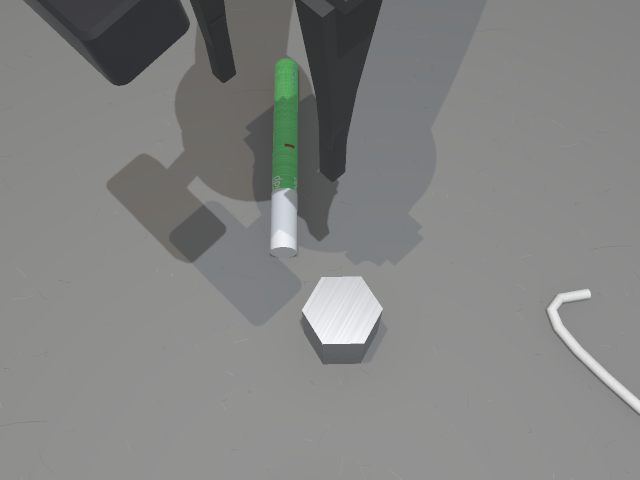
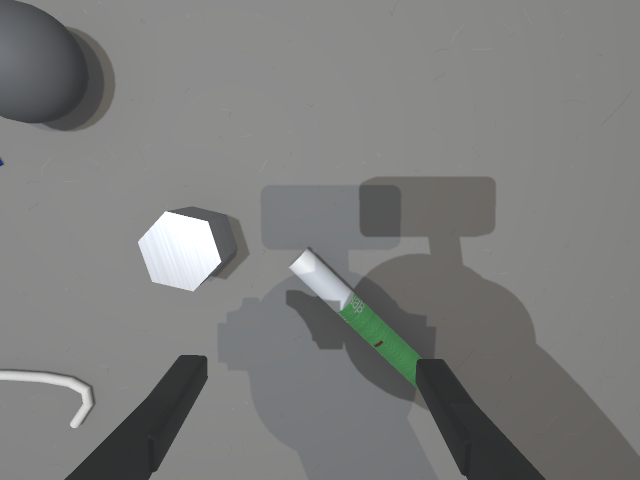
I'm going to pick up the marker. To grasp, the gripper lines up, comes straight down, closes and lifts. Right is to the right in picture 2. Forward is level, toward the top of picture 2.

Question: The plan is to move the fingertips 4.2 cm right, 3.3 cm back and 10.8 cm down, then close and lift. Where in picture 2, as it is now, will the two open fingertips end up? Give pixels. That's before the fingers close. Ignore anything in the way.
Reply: (329, 334) and (437, 335)

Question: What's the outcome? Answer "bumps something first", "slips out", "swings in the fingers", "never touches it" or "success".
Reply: slips out
